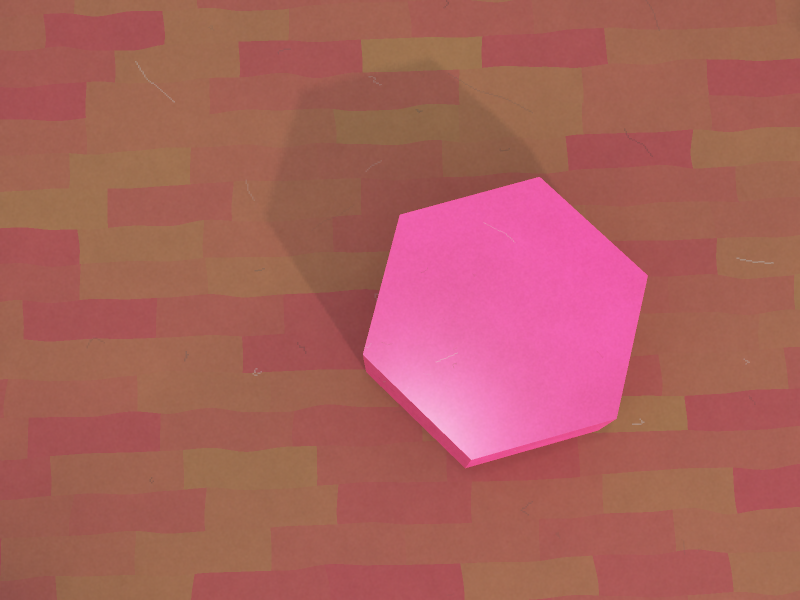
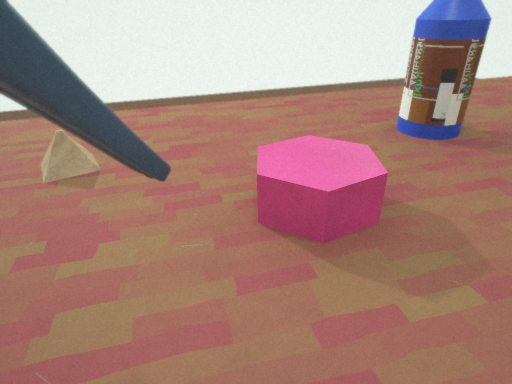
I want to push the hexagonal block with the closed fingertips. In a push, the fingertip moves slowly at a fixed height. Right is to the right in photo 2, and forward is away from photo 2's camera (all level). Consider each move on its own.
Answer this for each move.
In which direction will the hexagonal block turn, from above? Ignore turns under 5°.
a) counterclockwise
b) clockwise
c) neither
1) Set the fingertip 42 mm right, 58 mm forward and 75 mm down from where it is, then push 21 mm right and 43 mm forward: c
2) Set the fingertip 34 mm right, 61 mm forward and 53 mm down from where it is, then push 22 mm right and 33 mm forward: c
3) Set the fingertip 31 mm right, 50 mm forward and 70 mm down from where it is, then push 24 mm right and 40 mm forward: c
